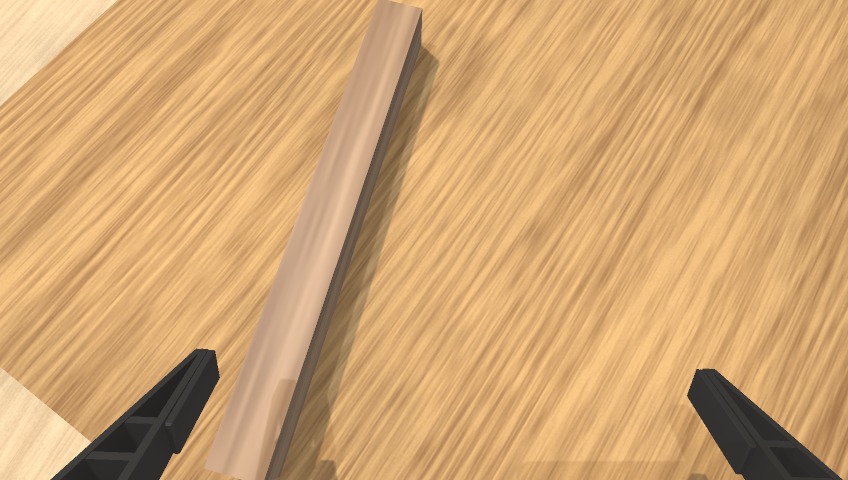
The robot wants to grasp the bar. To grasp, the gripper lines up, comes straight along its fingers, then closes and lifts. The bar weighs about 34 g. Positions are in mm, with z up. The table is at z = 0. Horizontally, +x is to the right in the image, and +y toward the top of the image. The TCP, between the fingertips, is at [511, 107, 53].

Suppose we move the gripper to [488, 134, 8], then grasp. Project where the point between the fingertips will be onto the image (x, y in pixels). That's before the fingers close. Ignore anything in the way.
[373, 295]

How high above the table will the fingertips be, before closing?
8 mm

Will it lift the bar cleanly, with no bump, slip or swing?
Yes.

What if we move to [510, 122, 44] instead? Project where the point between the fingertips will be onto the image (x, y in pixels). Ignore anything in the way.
[447, 311]
